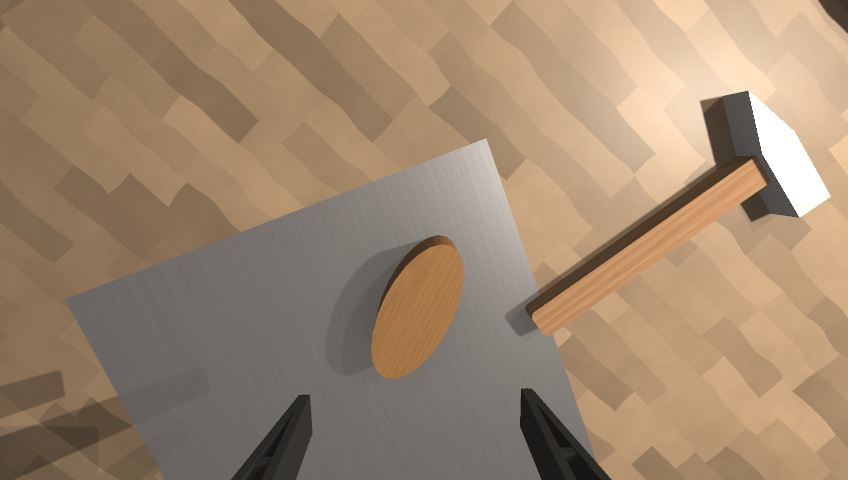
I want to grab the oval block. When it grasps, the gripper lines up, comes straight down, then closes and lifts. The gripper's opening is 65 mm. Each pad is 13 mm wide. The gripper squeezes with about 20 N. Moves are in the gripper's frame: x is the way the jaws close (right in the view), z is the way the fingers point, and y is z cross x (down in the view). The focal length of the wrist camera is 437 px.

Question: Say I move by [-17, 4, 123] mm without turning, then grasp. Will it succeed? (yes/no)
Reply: no

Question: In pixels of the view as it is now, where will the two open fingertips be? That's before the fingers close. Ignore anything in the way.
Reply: [329, 302] and [439, 299]

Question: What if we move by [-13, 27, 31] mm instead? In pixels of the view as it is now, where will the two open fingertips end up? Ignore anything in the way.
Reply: [300, 432] and [467, 426]

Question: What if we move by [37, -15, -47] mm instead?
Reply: [438, 475] and [759, 465]

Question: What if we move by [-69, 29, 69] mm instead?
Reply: [200, 390] and [338, 387]

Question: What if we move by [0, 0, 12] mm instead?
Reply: [319, 393] and [511, 387]

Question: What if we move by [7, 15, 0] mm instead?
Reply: [337, 455] and [542, 449]

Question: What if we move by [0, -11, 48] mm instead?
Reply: [335, 323] and [492, 319]

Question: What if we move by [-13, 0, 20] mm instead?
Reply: [287, 383] and [471, 378]

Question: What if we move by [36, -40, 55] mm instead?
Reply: [421, 248] and [575, 245]
